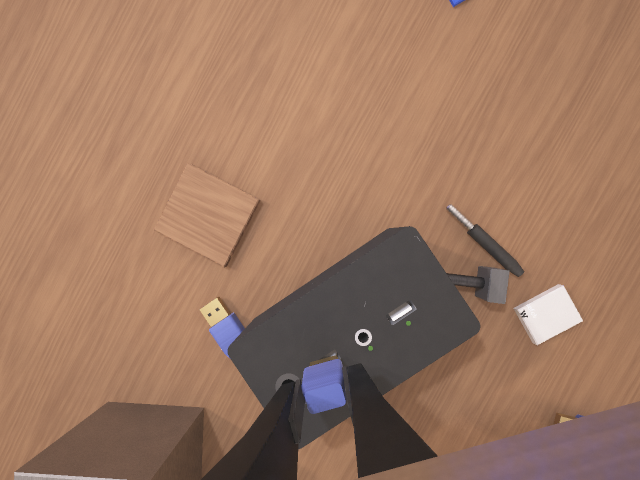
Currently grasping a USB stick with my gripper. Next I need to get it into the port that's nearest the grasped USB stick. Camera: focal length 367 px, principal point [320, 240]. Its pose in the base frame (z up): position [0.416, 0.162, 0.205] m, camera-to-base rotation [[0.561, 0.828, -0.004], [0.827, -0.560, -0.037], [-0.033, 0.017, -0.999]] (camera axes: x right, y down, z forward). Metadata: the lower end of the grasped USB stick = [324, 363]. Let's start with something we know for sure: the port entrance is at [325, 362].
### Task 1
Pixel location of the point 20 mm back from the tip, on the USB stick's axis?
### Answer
[324, 382]
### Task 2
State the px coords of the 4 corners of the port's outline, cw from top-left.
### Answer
[310, 365], [334, 349], [341, 359], [317, 375]
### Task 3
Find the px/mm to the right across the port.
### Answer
2.3
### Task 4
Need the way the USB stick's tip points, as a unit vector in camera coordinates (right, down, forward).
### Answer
[0.01, 0.00, 1.00]
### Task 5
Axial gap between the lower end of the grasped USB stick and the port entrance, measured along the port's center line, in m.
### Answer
0.0035 m
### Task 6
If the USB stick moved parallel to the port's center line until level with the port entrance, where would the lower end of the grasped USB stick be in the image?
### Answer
[324, 360]
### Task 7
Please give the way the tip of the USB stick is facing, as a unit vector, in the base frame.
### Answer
[0.00, -0.03, -1.00]
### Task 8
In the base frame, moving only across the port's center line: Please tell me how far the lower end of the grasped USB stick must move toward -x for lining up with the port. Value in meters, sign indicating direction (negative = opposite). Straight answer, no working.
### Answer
-0.0008
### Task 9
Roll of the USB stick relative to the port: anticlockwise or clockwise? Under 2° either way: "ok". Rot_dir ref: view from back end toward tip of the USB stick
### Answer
clockwise
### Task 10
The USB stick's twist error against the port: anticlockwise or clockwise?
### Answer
The twist error is clockwise.
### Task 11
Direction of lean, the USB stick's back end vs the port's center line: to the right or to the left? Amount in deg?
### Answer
1° right
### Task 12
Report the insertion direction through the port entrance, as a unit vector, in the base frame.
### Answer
[0.00, 0.00, -1.00]
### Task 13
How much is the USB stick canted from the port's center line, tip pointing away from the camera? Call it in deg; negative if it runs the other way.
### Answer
+1
